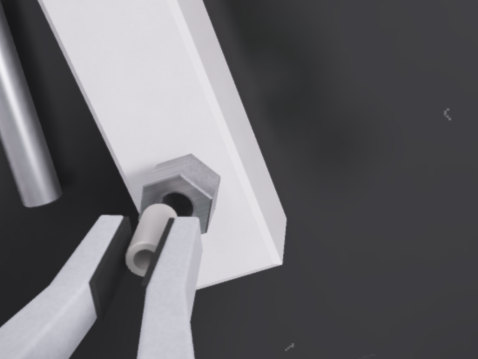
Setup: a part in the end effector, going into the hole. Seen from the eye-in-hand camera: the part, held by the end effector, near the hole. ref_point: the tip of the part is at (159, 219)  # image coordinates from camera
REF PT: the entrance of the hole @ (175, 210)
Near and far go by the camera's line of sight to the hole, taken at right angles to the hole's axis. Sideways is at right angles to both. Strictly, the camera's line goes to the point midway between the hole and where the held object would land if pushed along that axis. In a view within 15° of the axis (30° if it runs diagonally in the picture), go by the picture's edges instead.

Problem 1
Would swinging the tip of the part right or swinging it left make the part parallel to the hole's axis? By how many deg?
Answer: right, 4°

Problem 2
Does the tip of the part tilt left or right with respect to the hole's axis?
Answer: left

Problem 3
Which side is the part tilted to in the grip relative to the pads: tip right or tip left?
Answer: left

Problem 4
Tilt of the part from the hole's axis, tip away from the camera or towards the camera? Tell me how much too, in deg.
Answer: away, 3°

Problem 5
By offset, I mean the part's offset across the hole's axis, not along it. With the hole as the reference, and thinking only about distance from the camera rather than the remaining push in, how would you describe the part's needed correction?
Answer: Closer to the camera

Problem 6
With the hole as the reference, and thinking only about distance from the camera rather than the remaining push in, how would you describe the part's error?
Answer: Further from the camera than the target
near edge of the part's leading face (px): (166, 205)
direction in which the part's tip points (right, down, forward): [-0.12, -0.32, 0.94]
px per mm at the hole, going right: 4.2
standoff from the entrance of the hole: 5 mm
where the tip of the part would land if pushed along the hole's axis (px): (164, 210)
